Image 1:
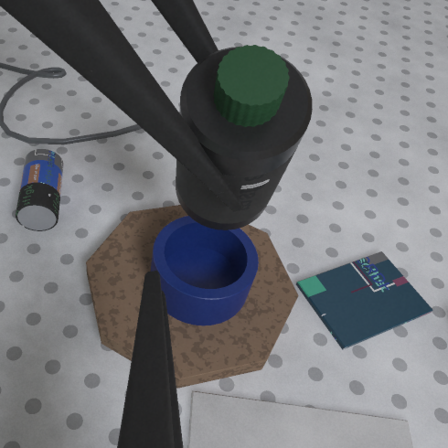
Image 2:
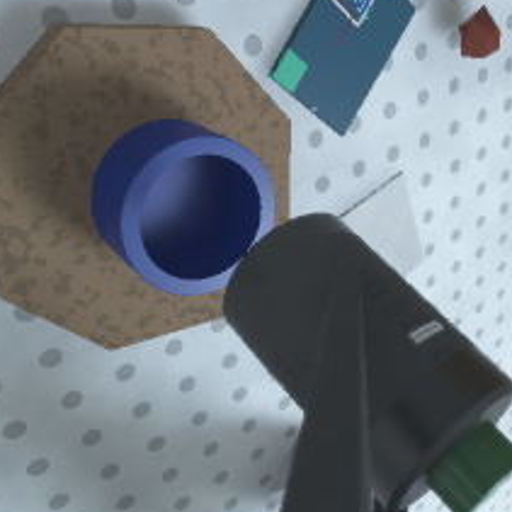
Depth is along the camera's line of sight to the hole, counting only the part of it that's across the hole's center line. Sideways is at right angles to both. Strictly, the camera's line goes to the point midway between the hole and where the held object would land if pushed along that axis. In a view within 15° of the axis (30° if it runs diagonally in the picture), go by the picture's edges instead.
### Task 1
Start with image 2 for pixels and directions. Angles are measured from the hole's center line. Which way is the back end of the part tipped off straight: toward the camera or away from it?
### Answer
The back end is tipped away from the camera.
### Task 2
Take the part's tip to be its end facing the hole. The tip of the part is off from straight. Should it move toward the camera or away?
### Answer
away
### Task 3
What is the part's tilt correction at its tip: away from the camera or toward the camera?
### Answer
The tip needs 18° away from the camera.
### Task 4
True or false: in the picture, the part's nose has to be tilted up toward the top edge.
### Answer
False
